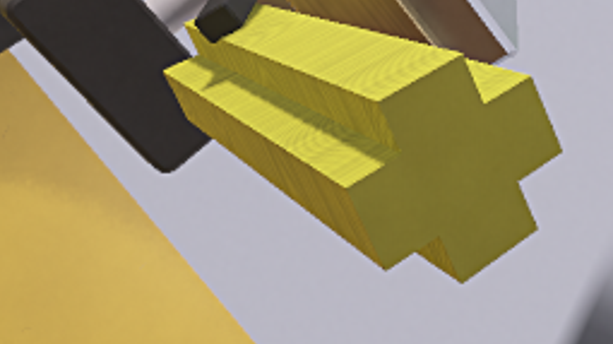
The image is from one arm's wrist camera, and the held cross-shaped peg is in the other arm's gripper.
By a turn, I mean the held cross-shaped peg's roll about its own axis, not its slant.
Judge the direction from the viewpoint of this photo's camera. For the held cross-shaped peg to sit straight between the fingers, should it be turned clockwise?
no

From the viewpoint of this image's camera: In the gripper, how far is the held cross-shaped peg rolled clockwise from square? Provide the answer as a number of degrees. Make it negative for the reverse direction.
+14
